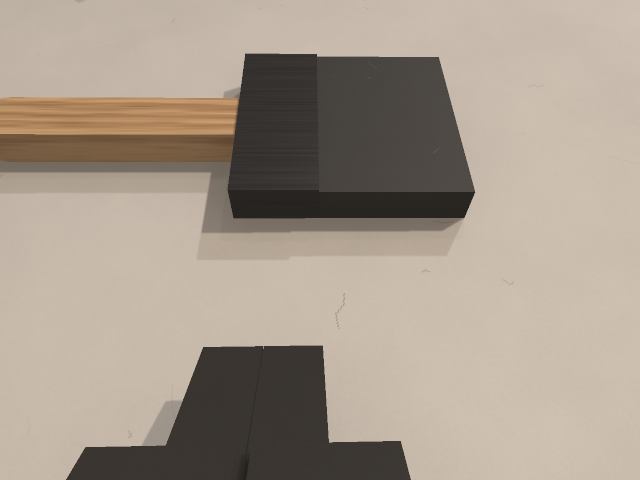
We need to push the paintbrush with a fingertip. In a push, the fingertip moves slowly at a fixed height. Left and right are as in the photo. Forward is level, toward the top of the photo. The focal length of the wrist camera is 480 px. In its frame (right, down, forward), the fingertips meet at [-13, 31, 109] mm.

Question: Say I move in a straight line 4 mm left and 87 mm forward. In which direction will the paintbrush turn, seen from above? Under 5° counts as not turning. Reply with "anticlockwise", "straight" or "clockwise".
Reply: straight

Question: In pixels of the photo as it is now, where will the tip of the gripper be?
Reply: [271, 121]

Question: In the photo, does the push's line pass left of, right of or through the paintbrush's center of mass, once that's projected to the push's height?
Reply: Through it
